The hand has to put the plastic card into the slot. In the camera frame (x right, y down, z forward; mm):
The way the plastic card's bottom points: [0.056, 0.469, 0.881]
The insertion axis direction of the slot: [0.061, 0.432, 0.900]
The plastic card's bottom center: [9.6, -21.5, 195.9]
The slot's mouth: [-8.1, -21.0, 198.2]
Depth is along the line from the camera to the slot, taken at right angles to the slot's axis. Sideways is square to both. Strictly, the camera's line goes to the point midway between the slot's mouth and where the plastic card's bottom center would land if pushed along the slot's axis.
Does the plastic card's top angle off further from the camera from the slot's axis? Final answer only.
Yes

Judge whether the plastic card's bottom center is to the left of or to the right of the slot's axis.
Right

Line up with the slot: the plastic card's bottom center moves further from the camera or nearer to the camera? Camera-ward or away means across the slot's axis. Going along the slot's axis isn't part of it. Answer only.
Further

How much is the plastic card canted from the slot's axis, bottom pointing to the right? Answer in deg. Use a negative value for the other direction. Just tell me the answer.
0
